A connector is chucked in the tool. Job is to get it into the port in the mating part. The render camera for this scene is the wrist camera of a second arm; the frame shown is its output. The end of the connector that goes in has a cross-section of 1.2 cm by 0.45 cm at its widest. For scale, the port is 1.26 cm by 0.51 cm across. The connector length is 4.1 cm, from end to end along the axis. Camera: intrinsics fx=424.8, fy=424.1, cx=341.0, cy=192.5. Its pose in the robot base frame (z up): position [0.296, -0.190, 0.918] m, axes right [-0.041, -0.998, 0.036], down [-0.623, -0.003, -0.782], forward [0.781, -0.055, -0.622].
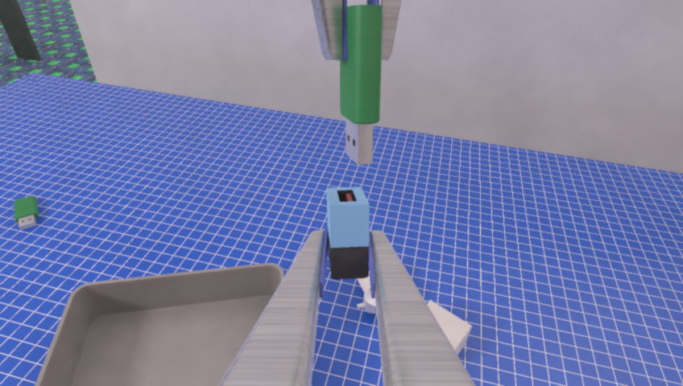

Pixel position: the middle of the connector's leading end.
(358, 158)
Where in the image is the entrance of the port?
(346, 195)
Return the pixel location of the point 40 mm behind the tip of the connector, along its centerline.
(360, 10)
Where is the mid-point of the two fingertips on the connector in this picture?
(357, 60)
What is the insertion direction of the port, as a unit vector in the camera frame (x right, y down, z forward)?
[0.01, 0.96, 0.28]
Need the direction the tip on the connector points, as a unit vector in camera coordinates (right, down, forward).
[0.00, 0.93, 0.37]
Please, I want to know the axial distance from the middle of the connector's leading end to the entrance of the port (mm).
11.9 mm
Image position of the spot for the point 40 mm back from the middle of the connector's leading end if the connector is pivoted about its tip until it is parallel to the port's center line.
(358, 11)
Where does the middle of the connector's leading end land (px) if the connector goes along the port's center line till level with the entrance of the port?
(358, 197)
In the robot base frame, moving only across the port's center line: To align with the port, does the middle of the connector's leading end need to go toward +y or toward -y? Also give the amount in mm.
+y, 3.5 mm
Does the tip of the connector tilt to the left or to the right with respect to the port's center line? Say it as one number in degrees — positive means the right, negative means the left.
-1
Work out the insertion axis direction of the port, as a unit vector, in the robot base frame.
[-0.38, -0.03, -0.92]
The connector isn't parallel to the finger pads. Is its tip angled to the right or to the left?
Right
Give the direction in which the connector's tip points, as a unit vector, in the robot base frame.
[-0.29, -0.03, -0.96]
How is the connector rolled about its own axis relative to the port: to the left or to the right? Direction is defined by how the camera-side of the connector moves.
Right
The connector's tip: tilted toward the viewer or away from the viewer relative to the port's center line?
Away
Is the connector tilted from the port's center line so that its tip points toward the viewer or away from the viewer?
Away
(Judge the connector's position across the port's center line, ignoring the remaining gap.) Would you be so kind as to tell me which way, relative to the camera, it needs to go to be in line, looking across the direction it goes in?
Away from the camera
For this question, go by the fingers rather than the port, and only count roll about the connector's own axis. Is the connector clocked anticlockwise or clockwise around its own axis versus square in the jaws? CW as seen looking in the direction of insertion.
Clockwise
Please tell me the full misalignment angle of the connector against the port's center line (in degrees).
5°
